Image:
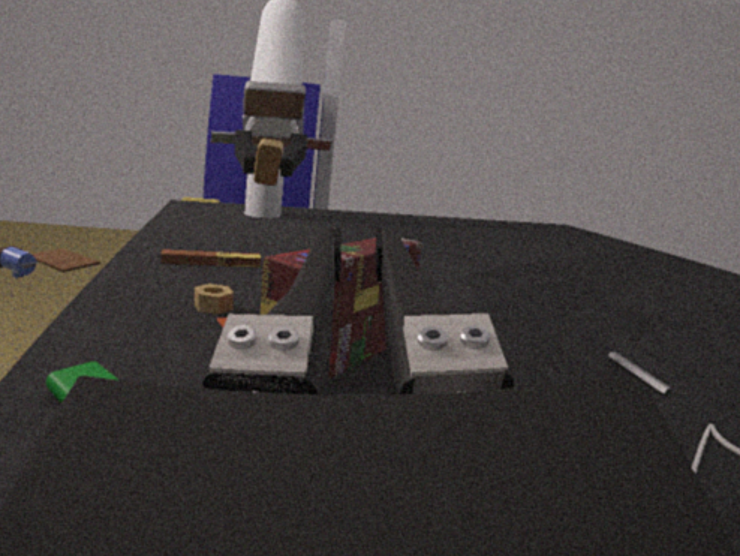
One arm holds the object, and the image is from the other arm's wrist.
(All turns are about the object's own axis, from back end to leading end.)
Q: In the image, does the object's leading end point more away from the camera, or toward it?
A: toward
